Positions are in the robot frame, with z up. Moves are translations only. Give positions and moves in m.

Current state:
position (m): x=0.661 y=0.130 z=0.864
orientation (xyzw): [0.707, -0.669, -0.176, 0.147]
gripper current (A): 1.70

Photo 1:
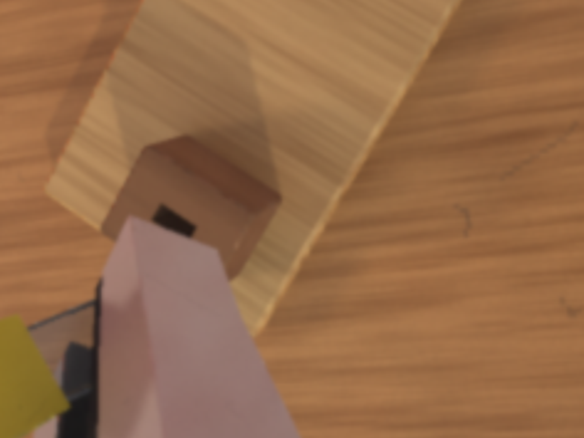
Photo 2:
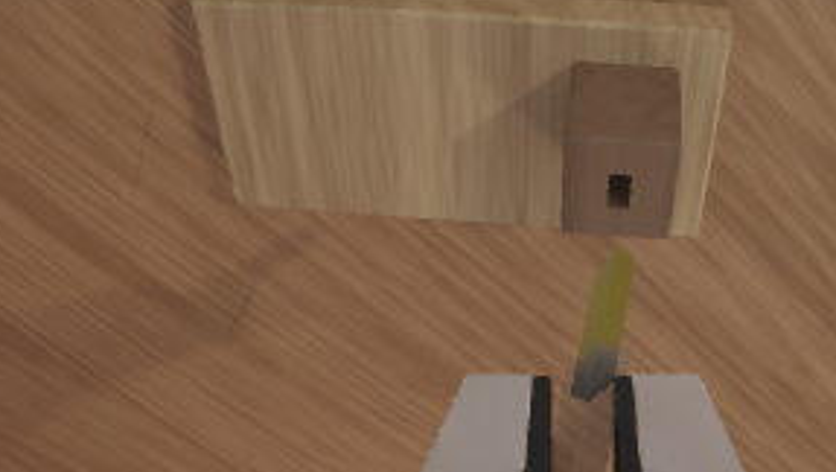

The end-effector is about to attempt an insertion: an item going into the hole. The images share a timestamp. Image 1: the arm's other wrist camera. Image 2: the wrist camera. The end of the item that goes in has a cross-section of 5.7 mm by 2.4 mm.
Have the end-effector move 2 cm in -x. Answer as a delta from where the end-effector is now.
x=-0.020 y=0.000 z=0.000
